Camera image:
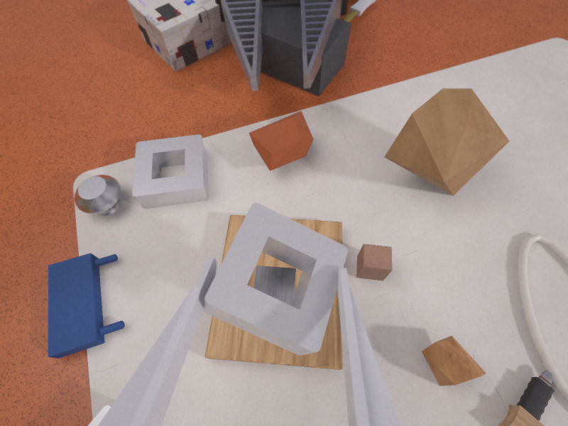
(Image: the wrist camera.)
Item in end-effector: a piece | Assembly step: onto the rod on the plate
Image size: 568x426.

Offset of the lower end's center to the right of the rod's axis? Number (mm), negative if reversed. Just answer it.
-0.7

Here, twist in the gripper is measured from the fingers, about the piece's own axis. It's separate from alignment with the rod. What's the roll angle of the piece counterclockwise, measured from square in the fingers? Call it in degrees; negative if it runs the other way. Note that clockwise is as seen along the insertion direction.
-16

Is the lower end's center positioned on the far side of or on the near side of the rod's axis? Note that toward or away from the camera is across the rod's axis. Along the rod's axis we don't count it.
near side

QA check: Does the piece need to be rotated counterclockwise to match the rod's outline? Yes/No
Yes

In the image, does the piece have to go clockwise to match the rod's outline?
No.

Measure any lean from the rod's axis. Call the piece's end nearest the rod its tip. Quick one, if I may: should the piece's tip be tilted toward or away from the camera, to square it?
Toward

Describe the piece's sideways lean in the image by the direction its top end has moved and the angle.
Right, 18°

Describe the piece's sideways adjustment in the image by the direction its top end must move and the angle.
Left, 18°

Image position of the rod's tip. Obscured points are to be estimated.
[274, 286]

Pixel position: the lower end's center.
[272, 282]

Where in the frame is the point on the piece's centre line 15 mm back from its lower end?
[281, 274]

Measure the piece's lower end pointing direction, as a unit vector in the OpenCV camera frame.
[-0.30, 0.43, 0.85]

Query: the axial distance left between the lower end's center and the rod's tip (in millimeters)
18.3 mm

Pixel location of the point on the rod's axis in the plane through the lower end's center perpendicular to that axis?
[272, 275]

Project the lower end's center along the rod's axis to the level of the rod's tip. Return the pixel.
[273, 292]
